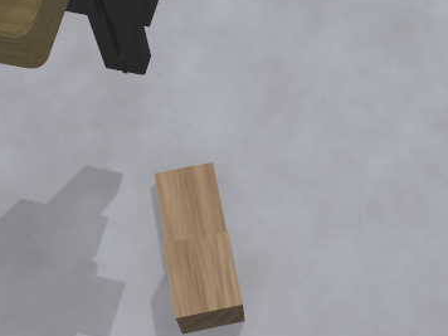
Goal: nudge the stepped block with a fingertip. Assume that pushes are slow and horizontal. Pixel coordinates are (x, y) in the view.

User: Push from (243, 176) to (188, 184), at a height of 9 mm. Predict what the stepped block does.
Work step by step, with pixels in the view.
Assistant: In the view, it goes mostly left.
The center of mass is at (200, 261).
The push's line passes above the center of mass.
Pushing left, above the center of mass, turns it counterclockwise.
Answer: It slides, and turns counterclockwise by about 25° (seen from above).
